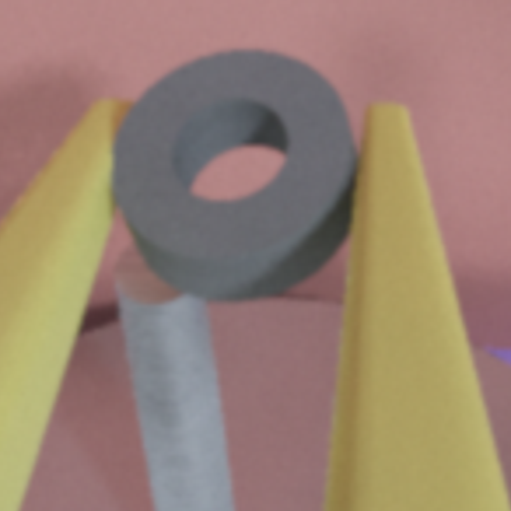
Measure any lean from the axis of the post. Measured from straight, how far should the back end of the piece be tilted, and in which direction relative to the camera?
6°, away from the camera
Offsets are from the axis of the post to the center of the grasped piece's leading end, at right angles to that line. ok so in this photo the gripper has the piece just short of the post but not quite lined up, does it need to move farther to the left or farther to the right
farther to the left
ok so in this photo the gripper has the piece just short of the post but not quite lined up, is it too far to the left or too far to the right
too far to the right
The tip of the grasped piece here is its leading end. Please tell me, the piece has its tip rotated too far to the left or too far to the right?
Too far to the right.
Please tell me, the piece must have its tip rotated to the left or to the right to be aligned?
To the left.
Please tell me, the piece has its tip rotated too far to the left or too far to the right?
Too far to the right.
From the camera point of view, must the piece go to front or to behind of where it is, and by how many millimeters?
To behind, 4.3 mm
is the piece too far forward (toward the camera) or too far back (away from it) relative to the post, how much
too far forward, 4.3 mm
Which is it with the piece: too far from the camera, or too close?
Too close to the camera, 4.3 mm.
